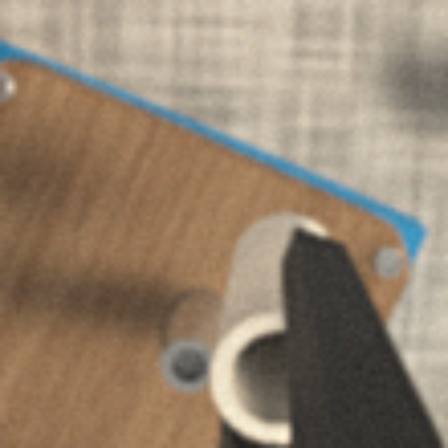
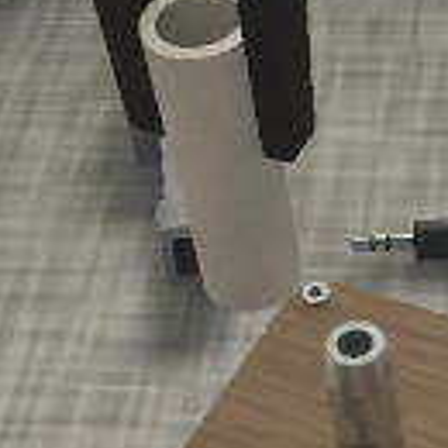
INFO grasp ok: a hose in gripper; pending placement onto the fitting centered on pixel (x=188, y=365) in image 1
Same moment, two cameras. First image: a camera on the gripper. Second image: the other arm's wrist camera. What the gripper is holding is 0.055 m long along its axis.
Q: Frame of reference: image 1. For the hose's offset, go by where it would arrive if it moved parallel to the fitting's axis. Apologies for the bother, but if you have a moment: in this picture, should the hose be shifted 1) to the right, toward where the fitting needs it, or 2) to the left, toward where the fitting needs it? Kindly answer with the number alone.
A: 2
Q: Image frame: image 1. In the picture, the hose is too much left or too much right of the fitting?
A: Too much right
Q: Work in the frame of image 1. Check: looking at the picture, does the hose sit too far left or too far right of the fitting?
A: Too far right
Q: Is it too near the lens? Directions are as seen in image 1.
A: Yes
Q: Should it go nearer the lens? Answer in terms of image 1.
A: No
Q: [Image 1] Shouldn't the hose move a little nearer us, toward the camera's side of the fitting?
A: No
